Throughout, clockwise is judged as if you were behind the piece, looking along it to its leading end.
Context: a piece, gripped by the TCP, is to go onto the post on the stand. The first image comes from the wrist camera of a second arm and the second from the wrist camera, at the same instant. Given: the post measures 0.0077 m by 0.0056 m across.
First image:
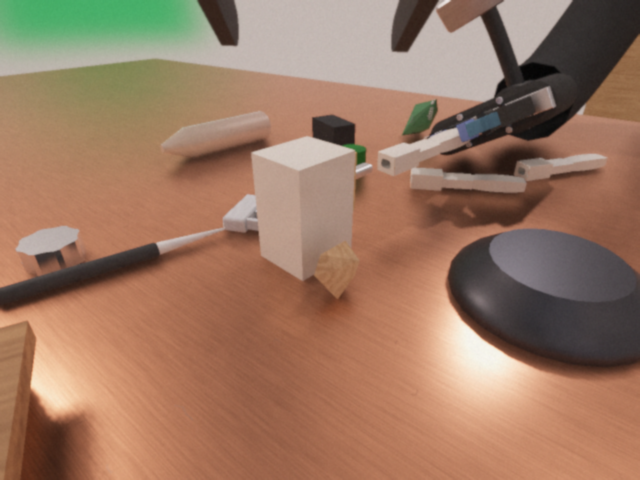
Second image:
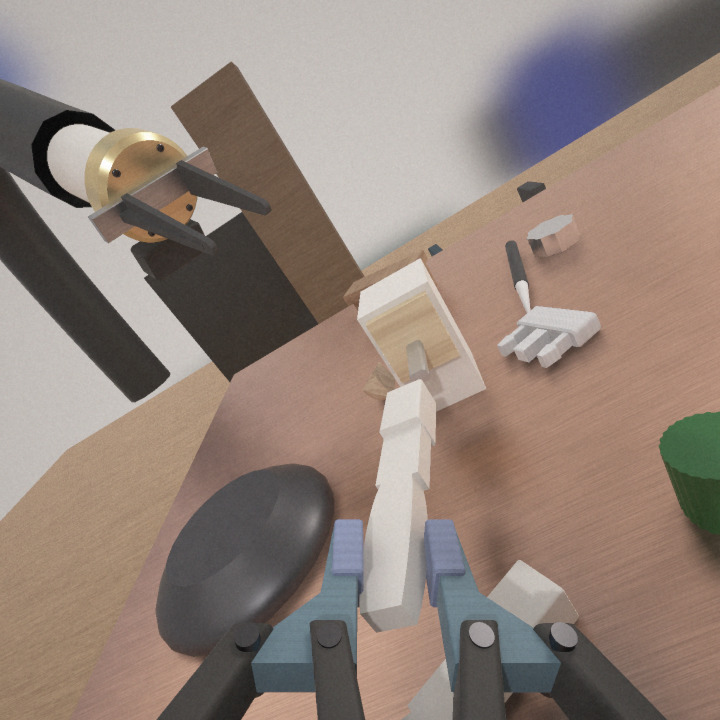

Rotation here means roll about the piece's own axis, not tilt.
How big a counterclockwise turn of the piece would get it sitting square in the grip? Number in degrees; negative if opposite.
-31
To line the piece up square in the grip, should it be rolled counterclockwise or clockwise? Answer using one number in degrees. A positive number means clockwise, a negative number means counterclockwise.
+31
